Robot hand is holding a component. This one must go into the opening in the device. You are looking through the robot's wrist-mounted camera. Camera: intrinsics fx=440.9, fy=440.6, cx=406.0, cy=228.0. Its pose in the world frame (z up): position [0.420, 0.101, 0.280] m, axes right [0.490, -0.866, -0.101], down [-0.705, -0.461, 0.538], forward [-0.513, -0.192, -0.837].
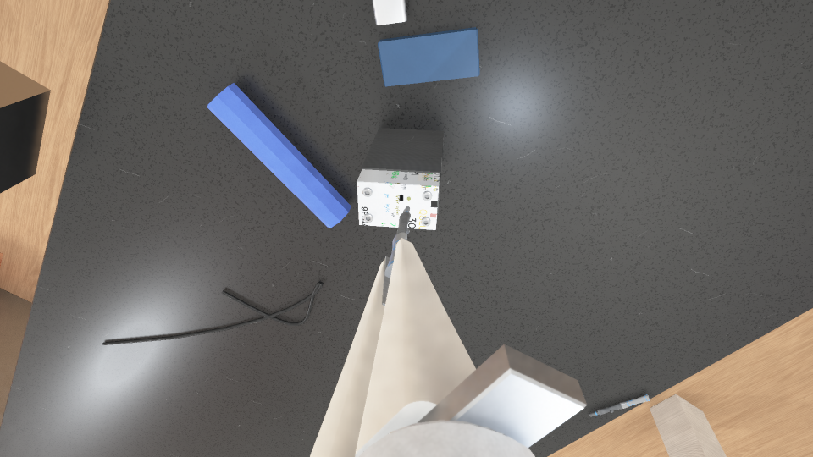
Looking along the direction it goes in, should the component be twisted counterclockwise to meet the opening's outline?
Yes.
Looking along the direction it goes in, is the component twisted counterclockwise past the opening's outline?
No.
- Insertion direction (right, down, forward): [0.10, -0.54, 0.84]
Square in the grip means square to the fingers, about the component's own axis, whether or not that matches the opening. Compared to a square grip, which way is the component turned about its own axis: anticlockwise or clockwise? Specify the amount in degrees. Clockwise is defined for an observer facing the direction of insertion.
Hard to tell from this view: somewhere between 29.0 deg clockwise and 6.0 deg anticlockwise. A closer look or another angle would help.
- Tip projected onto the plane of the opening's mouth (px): [409, 193]
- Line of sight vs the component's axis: 24.2 deg
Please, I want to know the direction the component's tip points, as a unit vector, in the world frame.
[-0.10, -0.05, -0.99]
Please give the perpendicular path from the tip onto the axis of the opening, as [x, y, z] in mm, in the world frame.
[-4.6, 2.5, 0.0]
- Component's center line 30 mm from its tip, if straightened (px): [399, 244]
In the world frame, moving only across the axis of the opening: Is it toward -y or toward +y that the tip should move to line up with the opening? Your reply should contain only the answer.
+y
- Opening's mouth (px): [401, 197]
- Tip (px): [406, 209]
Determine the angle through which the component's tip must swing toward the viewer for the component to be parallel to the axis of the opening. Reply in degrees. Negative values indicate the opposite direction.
+6.5
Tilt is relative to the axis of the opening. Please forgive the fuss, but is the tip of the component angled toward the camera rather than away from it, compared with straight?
No
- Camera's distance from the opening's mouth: 23.0 cm
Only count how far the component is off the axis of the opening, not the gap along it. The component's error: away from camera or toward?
Toward the camera.
